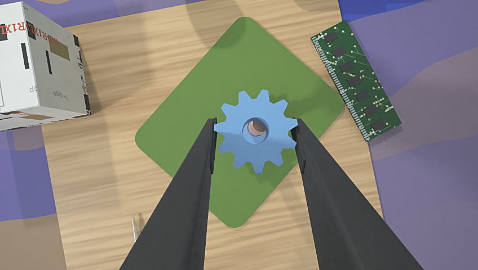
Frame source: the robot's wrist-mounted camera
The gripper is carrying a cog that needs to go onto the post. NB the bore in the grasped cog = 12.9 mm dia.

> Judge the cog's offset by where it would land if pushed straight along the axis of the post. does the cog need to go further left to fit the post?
no

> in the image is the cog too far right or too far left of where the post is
too far left

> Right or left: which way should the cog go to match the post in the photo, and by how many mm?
Right, 4.2 mm

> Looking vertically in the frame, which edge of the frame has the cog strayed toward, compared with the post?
The bottom edge

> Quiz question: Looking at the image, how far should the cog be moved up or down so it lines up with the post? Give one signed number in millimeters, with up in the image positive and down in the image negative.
+5.4 mm

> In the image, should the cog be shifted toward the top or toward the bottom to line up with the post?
Toward the top
